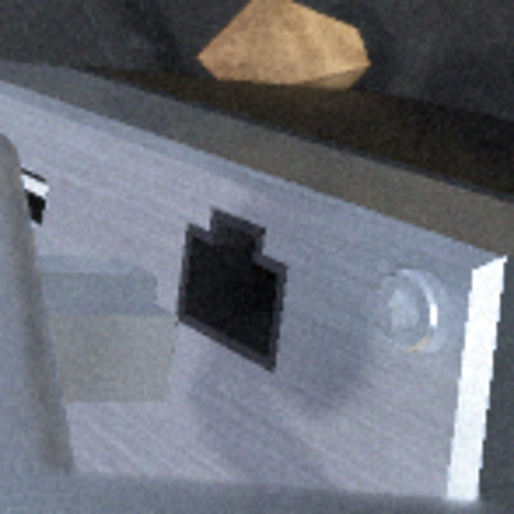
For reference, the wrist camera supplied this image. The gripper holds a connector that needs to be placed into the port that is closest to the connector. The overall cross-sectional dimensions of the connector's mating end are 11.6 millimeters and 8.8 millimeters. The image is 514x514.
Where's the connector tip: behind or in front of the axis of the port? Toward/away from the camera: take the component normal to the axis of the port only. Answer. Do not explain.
In front

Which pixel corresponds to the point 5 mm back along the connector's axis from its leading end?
(80, 333)

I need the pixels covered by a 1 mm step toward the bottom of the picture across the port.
12.0

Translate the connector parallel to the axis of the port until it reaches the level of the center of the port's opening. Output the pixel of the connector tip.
(250, 335)

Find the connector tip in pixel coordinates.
(133, 333)

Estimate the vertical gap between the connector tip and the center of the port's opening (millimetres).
11.8 mm

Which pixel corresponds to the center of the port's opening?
(228, 293)
